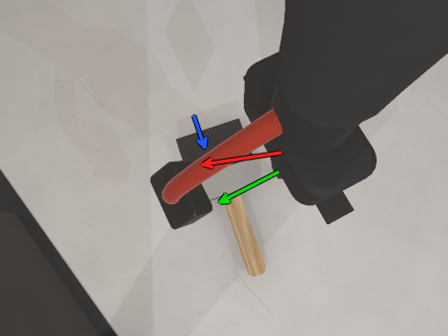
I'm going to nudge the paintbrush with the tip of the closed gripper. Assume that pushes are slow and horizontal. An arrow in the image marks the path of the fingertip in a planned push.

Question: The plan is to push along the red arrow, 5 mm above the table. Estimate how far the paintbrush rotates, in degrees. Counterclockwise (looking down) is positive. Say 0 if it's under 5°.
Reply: 34
